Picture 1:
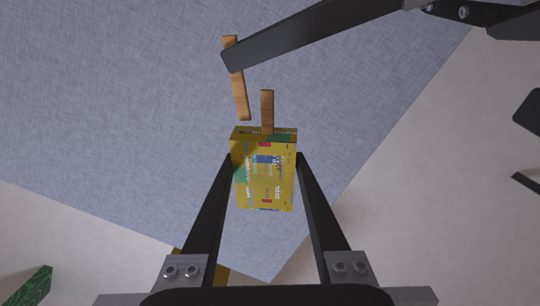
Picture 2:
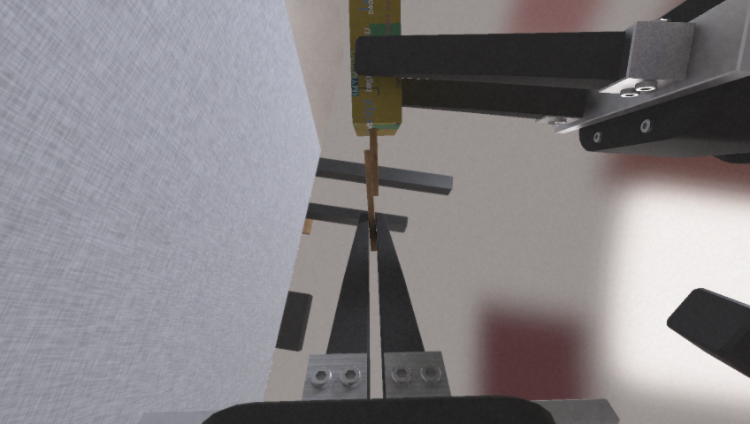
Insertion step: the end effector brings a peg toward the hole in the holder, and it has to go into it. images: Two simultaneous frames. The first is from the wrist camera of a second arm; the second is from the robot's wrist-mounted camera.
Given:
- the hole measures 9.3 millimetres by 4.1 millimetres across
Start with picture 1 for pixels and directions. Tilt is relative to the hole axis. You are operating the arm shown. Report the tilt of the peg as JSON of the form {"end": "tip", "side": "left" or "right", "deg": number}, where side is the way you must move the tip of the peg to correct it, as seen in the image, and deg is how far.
{"end": "tip", "side": "left", "deg": 5.7}

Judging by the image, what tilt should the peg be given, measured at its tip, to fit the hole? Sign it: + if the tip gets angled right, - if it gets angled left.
-5.7°

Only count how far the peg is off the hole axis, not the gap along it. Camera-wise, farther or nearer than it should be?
Farther

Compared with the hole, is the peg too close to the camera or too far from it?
Too far

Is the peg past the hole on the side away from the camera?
Yes
